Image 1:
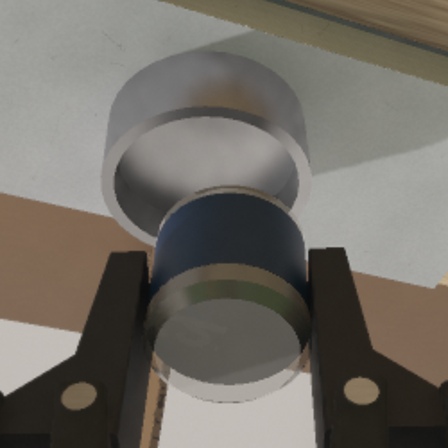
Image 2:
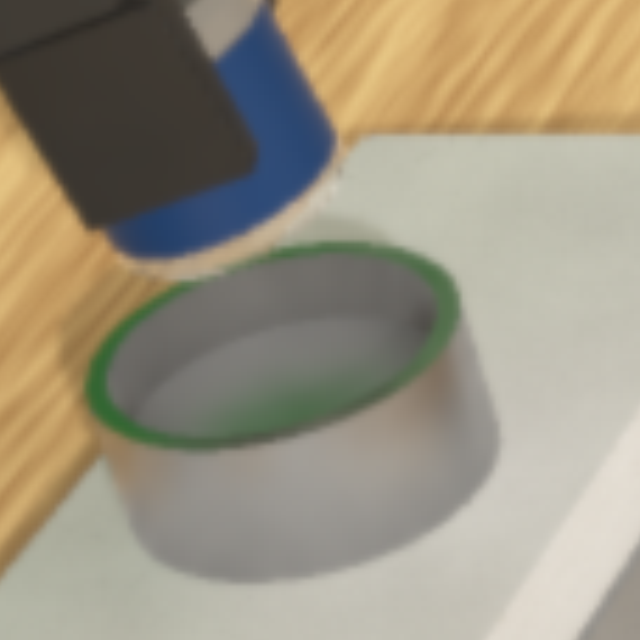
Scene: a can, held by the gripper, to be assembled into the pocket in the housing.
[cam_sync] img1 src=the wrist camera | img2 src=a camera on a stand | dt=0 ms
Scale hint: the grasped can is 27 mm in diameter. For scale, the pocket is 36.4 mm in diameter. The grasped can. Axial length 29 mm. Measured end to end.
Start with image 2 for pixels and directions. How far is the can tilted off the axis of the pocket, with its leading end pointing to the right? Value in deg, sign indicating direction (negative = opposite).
10
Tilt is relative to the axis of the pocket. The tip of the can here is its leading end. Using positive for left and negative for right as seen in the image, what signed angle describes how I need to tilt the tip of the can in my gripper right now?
10°
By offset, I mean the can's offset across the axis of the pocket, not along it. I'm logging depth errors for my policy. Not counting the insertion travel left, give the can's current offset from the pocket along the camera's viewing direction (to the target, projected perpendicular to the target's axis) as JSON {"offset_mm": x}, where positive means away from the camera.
{"offset_mm": 4.4}
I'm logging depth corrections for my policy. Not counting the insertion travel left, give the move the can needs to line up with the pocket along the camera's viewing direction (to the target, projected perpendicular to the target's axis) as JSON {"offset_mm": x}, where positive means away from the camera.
{"offset_mm": -4.4}
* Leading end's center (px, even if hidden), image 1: [231, 238]
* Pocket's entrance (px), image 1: [207, 187]
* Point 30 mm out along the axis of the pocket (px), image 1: [206, 311]
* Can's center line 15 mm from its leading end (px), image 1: [229, 293]
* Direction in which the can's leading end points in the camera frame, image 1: [-0.01, -0.53, 0.85]
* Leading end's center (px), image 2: [237, 214]
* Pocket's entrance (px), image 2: [269, 342]
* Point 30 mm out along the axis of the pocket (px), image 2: [192, 105]
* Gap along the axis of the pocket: 13.8 mm
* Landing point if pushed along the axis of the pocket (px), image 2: [272, 321]
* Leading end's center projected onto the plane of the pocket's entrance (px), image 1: [229, 186]
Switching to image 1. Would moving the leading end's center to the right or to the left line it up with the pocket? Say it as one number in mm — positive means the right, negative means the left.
-4.5
